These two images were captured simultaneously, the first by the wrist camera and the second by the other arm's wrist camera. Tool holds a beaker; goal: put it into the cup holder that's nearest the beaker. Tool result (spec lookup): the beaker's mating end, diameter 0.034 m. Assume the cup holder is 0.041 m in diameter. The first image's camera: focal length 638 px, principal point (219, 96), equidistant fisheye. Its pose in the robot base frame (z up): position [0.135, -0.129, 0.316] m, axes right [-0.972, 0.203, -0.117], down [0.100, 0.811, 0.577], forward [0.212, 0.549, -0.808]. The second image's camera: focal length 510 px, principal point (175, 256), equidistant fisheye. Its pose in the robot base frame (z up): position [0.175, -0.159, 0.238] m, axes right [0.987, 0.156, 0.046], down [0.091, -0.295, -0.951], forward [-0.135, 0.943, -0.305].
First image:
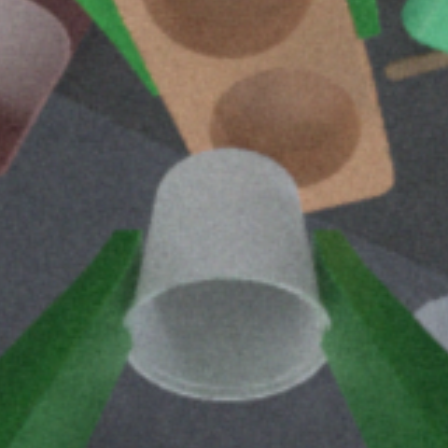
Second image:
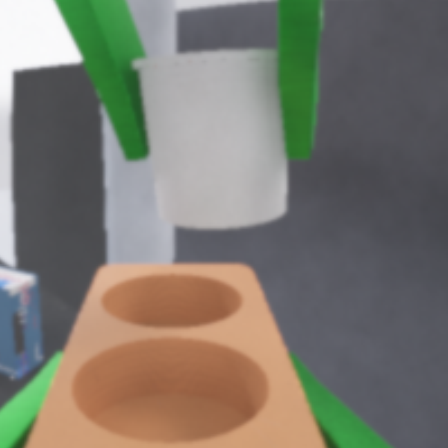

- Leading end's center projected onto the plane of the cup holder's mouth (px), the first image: (233, 137)
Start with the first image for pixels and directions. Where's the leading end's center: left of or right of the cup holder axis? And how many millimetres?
Left, 13.7 mm
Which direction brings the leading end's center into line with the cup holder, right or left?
Right
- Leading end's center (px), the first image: (227, 206)
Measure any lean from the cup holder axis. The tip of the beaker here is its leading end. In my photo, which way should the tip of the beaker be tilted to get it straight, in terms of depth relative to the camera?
Toward the camera
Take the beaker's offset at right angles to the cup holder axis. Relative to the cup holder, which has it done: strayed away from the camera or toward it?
away
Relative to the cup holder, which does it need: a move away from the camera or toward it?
toward
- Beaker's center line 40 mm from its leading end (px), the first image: (227, 341)
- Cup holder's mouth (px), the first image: (285, 133)
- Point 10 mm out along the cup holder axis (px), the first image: (285, 157)
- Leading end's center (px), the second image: (222, 209)
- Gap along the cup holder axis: 26.5 mm
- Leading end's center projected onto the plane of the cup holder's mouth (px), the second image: (219, 301)
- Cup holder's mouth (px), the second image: (171, 297)
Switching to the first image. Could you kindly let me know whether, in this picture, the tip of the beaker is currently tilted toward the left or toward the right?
The tip is tilted toward the left.
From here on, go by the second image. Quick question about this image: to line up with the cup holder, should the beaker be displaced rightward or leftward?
It should be displaced leftward.
